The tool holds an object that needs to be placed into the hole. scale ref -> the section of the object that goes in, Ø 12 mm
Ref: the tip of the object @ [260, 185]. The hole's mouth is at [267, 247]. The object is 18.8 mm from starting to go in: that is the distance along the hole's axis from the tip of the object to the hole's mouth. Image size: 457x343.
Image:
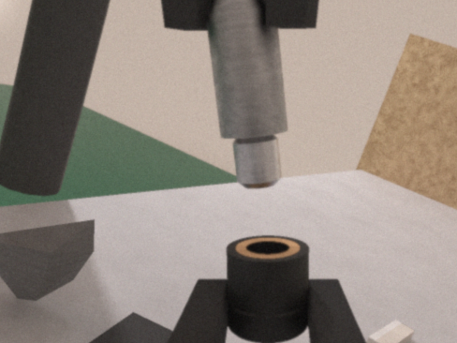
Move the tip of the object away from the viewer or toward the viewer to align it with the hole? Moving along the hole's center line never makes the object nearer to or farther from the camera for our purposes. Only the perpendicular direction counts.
Away

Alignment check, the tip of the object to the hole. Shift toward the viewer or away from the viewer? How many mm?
4 mm away

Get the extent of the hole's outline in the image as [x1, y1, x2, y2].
[245, 240, 289, 254]

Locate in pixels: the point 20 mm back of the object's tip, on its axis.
[251, 110]

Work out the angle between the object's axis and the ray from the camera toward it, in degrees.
78

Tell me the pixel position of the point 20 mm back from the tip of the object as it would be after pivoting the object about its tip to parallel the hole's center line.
[259, 110]

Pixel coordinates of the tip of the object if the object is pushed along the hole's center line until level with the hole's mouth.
[260, 252]
